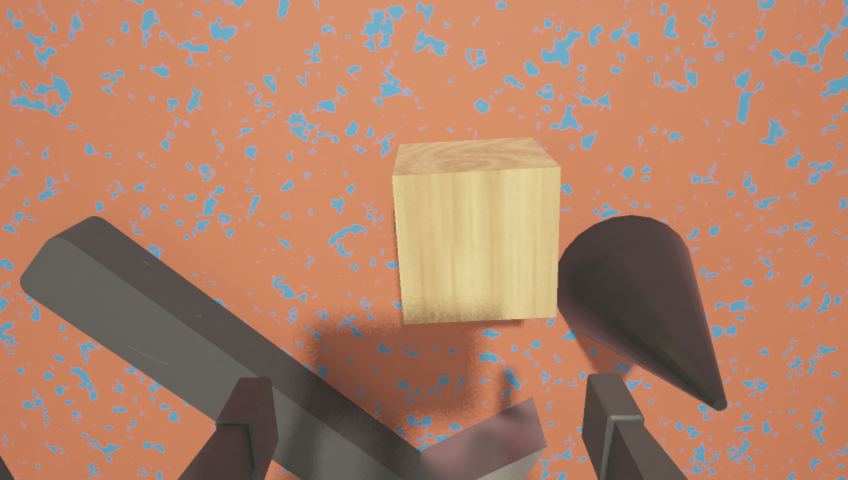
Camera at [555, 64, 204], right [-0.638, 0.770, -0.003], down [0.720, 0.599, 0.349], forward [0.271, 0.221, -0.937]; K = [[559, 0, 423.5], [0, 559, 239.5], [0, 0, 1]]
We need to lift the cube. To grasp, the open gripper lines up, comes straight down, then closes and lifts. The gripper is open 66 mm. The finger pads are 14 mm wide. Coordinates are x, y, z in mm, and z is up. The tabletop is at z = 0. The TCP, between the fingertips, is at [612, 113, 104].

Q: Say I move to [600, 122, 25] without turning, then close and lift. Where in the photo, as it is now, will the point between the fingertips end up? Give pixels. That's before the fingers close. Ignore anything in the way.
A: [472, 253]

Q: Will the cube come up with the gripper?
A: Yes
